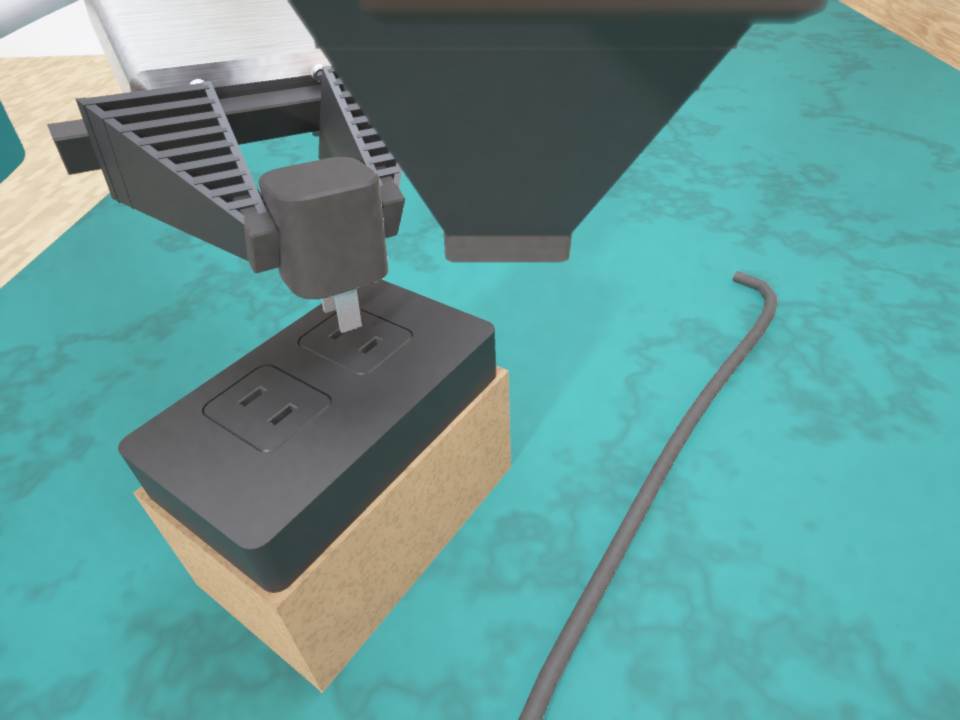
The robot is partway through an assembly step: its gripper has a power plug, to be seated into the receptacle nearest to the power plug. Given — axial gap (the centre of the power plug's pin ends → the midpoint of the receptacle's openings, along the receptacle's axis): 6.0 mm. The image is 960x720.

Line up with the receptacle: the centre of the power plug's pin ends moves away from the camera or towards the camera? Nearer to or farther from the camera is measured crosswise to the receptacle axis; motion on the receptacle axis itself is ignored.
Towards
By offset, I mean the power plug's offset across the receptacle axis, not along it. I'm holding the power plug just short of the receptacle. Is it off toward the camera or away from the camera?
It's off away from the camera.
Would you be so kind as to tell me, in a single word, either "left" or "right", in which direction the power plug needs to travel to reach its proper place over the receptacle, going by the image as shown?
right
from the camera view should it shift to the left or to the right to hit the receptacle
to the right
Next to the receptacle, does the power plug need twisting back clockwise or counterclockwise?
counterclockwise
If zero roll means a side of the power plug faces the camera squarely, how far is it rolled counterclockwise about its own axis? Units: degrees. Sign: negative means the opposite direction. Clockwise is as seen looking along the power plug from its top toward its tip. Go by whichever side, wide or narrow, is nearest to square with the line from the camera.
18
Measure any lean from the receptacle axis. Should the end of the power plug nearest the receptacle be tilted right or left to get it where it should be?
right
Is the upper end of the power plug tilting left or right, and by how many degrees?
Right, 4 degrees
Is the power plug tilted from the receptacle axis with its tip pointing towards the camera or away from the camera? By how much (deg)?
Towards, 3°
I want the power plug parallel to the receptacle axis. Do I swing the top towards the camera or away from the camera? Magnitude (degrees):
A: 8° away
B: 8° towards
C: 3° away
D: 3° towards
D
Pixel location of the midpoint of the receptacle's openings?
(355,337)
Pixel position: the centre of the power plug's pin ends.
(342,319)
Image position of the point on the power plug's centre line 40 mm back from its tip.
(321,192)
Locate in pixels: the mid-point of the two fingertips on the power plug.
(331,236)
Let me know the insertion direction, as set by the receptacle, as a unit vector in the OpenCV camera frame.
[0.04, 0.75, 0.66]
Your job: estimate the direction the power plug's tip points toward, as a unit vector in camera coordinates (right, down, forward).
[0.00, 0.79, 0.61]
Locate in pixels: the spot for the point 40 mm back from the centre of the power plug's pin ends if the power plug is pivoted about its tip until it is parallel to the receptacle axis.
(312,196)
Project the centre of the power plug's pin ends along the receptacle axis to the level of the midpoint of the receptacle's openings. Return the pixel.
(346,334)
